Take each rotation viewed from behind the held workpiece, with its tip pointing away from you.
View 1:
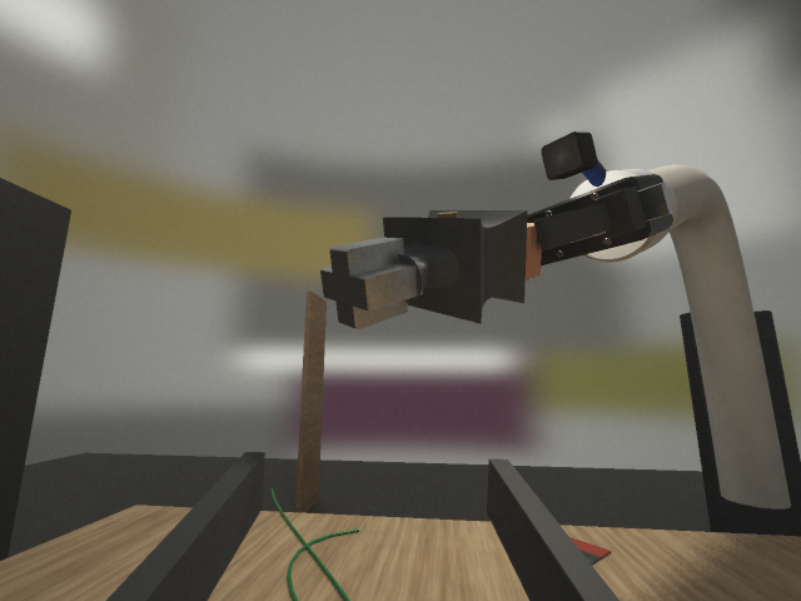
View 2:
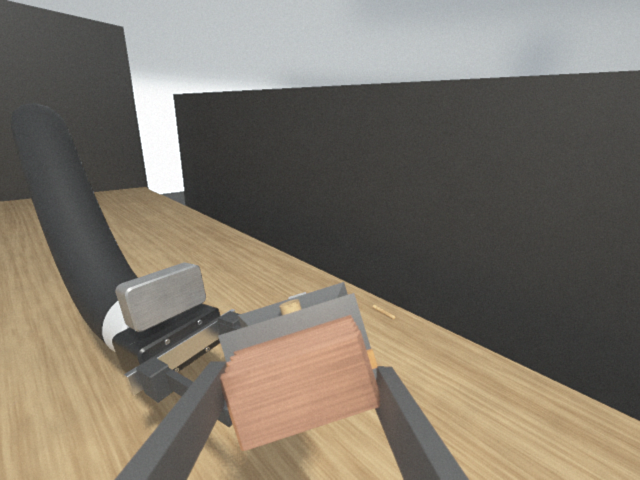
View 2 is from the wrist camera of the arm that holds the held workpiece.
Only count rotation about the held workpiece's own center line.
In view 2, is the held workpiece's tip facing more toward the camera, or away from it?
away
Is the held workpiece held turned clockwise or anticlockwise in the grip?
anticlockwise
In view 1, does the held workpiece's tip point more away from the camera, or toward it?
toward
